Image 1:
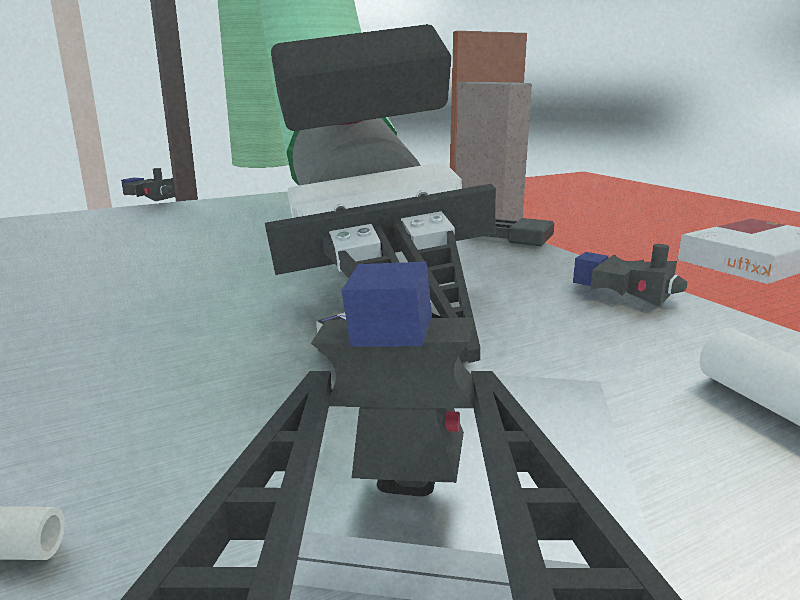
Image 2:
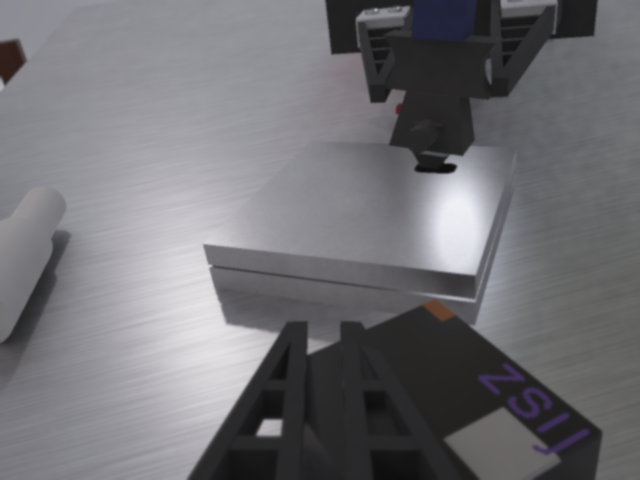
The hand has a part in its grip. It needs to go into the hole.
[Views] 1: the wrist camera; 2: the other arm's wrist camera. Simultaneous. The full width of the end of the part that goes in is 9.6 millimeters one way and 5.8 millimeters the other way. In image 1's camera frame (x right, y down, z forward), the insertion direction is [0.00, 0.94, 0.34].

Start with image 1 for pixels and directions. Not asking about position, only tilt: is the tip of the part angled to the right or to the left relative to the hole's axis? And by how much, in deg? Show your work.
Tip at (413, 481)
30 mm back along its center line: (394, 339)
If it were straight, that would be at (414, 332)
The difference has a component of 20.3 px to the left
At about 5.99 px/mm, that's 20.3 / 5.99 = 3.4 mm
Its rear end leans asin(3.4 / 30) = 7° that way, so its tip points to the right
Answer: right, 7 deg

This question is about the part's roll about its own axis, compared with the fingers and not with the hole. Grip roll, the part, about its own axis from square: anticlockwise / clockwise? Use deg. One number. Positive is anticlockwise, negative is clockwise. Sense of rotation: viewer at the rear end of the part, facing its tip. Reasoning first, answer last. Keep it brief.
Across its tip, its midline runs from (399, 480) to (426, 481)
Square in the fingers, that would run from (399, 482) to (427, 480)
So it's rolled about 11° clockwise
Answer: -11

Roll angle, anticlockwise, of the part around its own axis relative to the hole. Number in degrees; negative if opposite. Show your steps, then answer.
Across its tip, its midline runs from (399, 480) to (426, 481)
Matched to the hole, that would run from (399, 481) to (426, 481)
So it's rolled about 2° clockwise
Answer: -2

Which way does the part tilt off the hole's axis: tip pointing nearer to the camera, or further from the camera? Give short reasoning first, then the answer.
Tip at (413, 481)
30 mm back along its center line: (394, 339)
If it were straight, that would be at (414, 332)
The difference has a component of 5.1 px nearer to the camera
At about 2.47 px/mm, that's 5.1 / 2.47 = 2.1 mm
Its rear end leans asin(2.1 / 30) = 4° that way, so its tip points further from the camera
Answer: further
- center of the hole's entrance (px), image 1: (405, 482)
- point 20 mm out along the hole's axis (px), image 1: (406, 387)
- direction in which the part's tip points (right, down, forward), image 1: [0.12, 0.91, 0.40]
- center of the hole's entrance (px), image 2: (435, 167)
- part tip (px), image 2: (430, 165)
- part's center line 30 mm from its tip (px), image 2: (441, 43)
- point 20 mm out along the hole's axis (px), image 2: (433, 90)
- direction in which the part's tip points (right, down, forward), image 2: [0.00, 0.88, 0.47]
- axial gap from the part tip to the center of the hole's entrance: 0.5 mm
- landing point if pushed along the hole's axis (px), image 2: (430, 167)
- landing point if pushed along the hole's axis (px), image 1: (413, 483)
